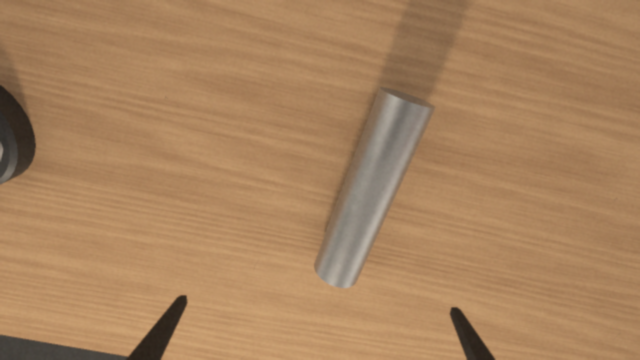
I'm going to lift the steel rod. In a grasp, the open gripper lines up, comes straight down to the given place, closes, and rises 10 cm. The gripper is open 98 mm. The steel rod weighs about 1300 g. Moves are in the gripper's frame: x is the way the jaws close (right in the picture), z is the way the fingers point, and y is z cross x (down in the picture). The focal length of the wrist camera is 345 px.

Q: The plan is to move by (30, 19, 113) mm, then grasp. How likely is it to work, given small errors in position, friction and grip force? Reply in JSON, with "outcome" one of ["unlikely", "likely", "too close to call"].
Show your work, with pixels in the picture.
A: Open fingertips: (295, 202) and (436, 208)
Their height above the table: 36 mm
Way in: clear.
The fingers overlap it by 2 mm from their tips.
They meet a corner or a slope.
That's too steep for friction to hold.
Answer: {"outcome": "unlikely"}
